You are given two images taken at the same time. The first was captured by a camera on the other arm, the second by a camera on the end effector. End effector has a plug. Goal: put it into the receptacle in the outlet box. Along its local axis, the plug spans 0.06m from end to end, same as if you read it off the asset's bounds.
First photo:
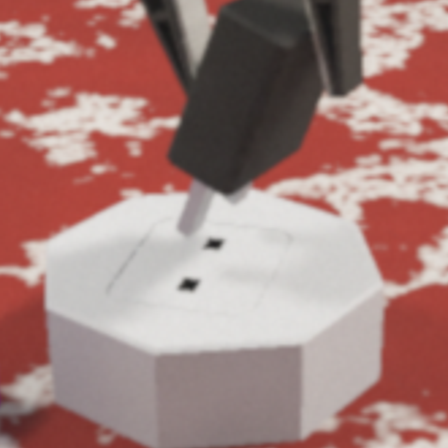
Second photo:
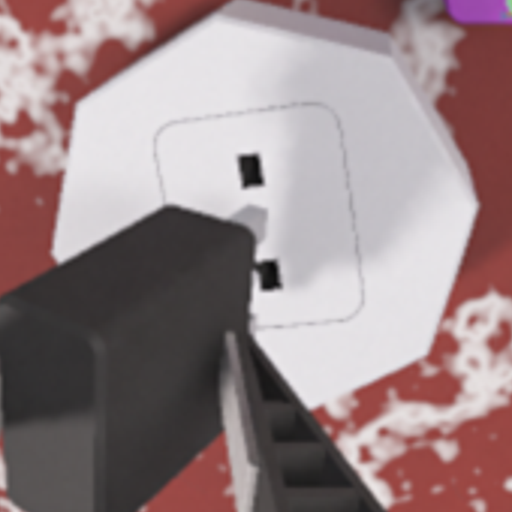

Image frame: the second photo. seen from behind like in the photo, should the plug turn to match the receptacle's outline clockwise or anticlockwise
anticlockwise
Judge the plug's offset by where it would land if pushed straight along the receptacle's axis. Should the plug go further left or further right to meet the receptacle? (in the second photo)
left
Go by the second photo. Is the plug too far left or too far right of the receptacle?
right
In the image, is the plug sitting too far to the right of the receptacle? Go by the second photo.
Yes
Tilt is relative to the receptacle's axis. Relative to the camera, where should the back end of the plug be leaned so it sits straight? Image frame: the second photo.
Toward the camera
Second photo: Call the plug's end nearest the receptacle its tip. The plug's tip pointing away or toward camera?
toward
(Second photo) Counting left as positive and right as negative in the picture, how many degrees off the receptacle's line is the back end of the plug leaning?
19.0°
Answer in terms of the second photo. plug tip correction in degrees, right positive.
-19.0
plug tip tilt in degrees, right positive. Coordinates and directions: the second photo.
19.0
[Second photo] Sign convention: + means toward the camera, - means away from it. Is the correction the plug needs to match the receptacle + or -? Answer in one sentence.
The correction is +.
